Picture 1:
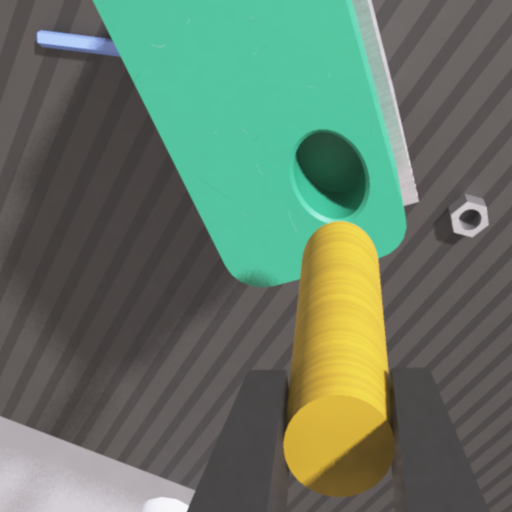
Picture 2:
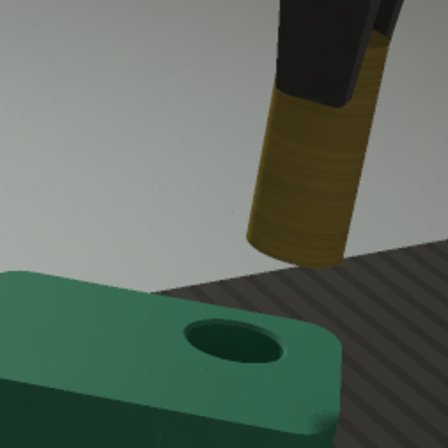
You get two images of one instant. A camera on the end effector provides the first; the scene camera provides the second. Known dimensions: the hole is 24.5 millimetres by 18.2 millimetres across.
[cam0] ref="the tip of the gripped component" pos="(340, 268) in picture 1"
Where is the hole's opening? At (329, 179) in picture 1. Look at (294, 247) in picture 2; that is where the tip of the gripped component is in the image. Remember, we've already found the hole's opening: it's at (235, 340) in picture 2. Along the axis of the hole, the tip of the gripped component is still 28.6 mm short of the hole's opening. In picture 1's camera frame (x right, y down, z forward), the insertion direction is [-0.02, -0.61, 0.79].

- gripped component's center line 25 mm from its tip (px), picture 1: (339, 334)
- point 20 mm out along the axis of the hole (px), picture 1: (328, 214)
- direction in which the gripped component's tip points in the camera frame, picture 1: [-0.02, -0.61, 0.79]
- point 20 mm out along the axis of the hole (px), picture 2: (248, 270)
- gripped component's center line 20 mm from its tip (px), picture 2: (309, 172)
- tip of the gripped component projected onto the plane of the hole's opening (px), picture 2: (274, 348)
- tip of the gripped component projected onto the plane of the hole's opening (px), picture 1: (340, 211)

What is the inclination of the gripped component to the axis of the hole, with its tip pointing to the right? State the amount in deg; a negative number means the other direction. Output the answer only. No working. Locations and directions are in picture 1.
0

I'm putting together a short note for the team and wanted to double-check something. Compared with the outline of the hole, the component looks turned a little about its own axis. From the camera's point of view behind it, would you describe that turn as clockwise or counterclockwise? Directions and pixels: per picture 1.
Clockwise

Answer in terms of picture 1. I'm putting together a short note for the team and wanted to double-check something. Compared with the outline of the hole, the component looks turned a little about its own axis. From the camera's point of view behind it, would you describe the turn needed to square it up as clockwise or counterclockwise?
Counterclockwise

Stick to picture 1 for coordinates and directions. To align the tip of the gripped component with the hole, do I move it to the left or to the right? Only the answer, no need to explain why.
left

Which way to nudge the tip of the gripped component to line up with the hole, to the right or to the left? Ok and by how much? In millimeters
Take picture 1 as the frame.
left, 3.0 mm

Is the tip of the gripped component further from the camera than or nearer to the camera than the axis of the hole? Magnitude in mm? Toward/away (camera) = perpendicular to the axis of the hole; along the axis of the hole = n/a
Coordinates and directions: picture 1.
further, 9.3 mm

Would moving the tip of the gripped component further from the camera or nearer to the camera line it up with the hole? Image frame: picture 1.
nearer
